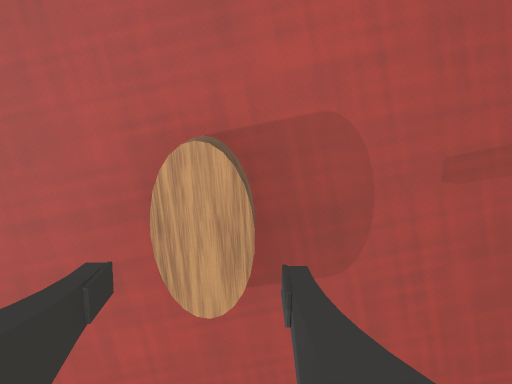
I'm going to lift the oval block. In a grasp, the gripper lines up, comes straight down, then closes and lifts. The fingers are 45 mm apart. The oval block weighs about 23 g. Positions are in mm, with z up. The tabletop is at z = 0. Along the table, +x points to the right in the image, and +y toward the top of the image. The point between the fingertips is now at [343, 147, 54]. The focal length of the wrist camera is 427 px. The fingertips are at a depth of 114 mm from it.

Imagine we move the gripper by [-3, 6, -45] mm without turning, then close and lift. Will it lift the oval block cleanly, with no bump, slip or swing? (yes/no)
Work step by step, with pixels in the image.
Open fingertips: [144, 214] and [267, 216]
Their height above the table: 9 mm
Way in: clear.
The fingers overlap it by 13 mm from their tips.
Width at the pads: 34 mm
Once gripped, the pads press on it head-on.
Weight: about 23 g
Center of mass: [206, 224], 3 mm horizontally from the middle of where it's gripped
The pads can hold that.
Answer: yes

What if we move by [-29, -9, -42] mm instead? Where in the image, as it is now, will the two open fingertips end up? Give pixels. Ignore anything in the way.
[73, 253] and [196, 255]

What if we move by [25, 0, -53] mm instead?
[222, 222] and [338, 224]
